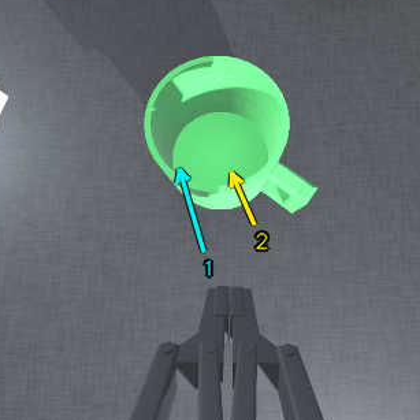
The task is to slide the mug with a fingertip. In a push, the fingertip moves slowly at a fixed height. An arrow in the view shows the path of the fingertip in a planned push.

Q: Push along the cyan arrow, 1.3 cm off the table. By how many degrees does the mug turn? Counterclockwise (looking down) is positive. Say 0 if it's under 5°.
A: -29

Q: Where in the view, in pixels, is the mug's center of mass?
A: (226, 150)

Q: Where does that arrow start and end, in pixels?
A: From (203, 250) to (179, 170)
